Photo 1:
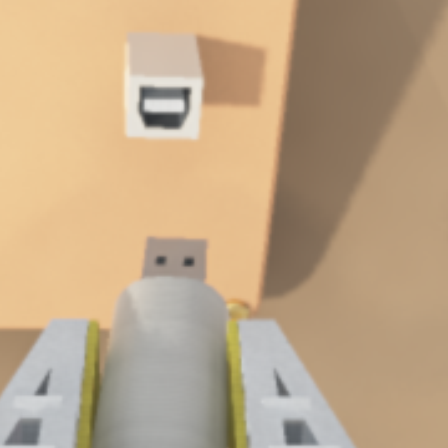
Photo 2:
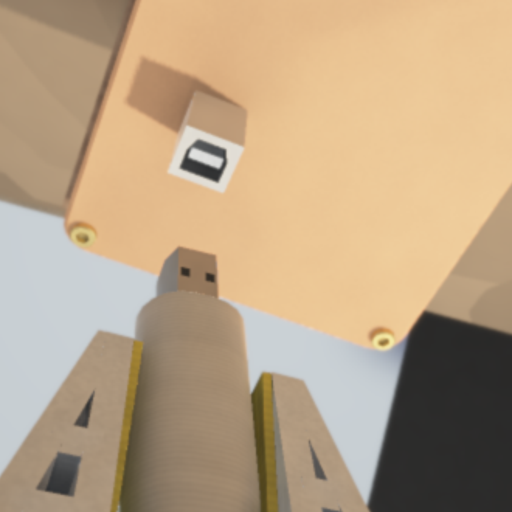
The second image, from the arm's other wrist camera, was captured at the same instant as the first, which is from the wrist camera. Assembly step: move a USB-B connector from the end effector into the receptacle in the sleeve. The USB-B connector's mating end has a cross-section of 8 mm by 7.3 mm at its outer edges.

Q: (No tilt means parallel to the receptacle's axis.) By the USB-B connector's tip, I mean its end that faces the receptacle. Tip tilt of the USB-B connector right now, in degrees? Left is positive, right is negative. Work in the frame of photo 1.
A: -6°
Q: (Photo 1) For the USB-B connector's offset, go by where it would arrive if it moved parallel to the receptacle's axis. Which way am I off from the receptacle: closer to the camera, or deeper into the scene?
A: Deeper into the scene.
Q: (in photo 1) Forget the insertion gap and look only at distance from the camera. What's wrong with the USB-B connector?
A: Too far from the camera.
